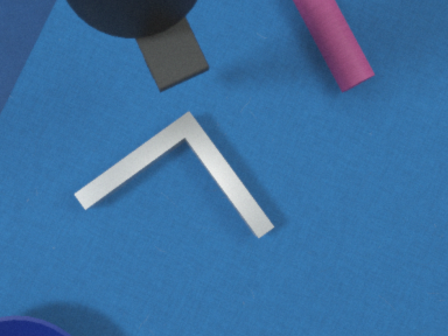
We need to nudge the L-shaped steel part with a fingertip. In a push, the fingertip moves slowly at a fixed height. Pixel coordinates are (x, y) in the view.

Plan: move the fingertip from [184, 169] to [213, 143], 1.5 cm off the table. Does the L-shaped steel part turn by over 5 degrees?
No.
